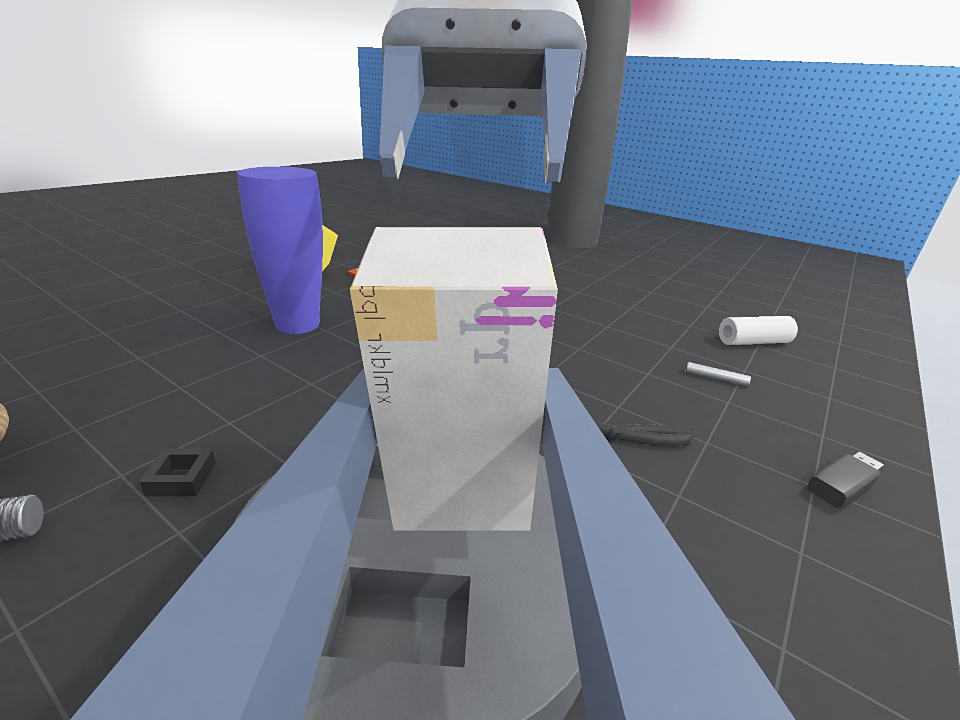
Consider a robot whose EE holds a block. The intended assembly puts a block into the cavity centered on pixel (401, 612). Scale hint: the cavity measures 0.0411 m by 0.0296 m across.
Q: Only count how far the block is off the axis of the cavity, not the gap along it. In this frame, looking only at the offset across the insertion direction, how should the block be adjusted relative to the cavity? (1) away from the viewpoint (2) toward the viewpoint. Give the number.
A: 2

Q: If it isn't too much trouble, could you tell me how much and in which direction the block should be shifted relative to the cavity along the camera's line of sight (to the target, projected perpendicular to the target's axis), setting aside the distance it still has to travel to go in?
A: 20.5 mm toward the camera

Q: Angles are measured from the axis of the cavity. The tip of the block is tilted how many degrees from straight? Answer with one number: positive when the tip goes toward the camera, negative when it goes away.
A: -8.6°

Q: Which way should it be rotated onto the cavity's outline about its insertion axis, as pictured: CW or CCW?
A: CW

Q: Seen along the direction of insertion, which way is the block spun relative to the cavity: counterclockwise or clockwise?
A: It's spun counterclockwise.

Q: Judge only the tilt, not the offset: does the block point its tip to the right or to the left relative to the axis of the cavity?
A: Right

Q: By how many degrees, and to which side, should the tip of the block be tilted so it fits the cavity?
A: 3.8° to the left

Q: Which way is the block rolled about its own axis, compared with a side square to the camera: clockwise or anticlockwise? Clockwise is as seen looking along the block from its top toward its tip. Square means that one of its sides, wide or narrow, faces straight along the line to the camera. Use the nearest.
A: Clockwise
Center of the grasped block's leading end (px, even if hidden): (463, 490)
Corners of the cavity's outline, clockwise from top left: (349, 566), (470, 576), (464, 667), (320, 656)
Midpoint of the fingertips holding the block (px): (461, 382)
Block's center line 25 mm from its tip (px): (461, 437)
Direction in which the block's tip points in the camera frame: [0.00, 0.79, 0.61]
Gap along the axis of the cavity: 31.0 mm
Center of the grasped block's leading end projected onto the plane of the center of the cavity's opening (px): (459, 556)
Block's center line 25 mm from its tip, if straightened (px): (466, 428)
